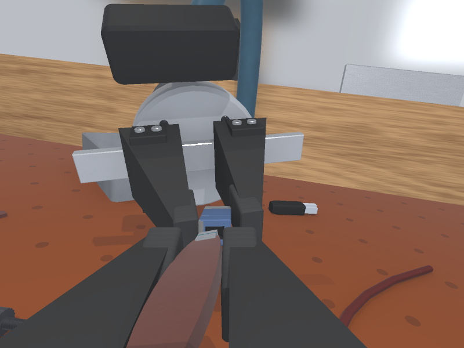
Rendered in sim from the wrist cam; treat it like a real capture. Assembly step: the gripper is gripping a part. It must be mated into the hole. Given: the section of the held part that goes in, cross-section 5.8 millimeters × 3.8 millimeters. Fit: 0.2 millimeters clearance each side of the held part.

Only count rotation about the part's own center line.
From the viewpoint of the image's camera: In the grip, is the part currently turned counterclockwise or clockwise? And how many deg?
Counterclockwise, 10 degrees

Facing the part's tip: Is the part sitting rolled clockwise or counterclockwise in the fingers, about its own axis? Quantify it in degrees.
Clockwise, 10 degrees

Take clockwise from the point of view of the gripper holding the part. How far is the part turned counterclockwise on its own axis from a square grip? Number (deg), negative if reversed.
10
